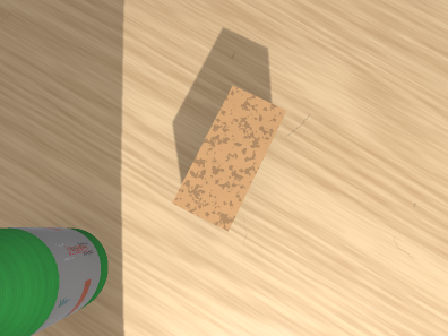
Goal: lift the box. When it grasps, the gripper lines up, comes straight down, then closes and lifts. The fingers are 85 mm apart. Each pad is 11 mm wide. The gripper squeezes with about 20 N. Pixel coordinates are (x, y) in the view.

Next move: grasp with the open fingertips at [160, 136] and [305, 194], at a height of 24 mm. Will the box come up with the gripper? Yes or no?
Yes
